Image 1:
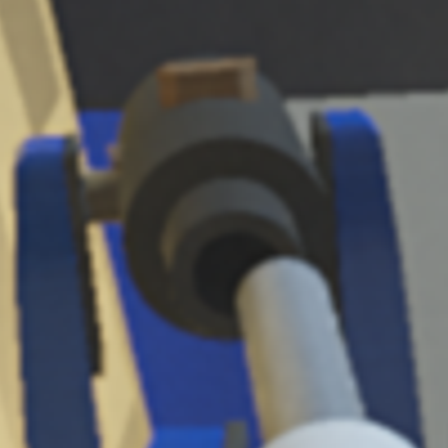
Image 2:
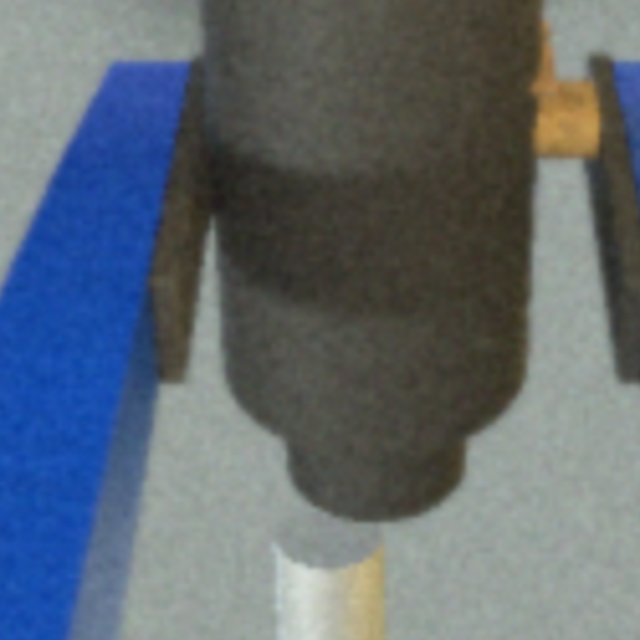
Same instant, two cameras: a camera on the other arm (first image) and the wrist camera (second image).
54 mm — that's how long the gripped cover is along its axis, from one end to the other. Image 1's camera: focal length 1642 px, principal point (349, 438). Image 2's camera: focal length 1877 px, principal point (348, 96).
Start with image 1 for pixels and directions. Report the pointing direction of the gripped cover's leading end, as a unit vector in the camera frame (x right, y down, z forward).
[0.14, 0.42, -0.90]
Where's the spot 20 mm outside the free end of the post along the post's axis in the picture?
(264, 228)
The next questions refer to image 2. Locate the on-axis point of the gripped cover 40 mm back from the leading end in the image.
(372, 49)
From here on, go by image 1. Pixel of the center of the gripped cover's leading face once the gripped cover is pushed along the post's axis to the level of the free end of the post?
(243, 304)
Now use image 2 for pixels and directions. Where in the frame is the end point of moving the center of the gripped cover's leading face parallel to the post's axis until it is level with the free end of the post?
(377, 533)
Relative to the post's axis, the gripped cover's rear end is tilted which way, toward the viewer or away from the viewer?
Toward
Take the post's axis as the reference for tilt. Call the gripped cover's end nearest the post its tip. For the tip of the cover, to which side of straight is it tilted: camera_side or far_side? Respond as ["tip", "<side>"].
["tip", "far_side"]
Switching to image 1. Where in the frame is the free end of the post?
(282, 301)
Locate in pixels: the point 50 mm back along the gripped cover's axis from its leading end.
(208, 154)
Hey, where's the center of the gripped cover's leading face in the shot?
(237, 275)
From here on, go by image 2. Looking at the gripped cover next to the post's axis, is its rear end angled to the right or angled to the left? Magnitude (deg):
0 degrees
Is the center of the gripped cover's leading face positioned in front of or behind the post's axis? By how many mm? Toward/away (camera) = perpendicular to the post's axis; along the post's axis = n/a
In front, 0.1 mm
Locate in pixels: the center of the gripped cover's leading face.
(376, 461)
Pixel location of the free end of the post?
(329, 533)
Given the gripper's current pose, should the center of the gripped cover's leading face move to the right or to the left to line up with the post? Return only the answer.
Left
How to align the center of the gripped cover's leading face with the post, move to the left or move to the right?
Left
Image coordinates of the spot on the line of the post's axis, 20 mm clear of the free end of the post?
(323, 338)
